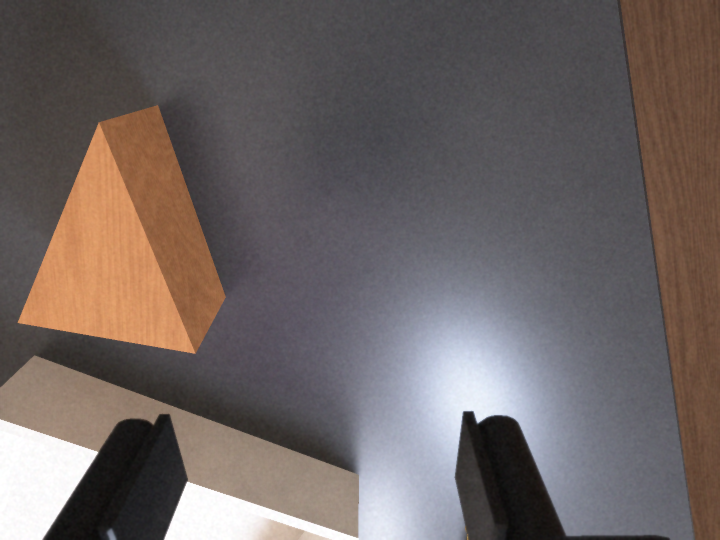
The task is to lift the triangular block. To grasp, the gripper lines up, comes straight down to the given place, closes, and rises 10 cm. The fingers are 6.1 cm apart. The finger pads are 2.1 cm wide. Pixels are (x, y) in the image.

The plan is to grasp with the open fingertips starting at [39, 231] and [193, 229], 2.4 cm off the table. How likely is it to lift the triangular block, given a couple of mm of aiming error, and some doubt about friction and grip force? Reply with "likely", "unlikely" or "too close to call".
likely
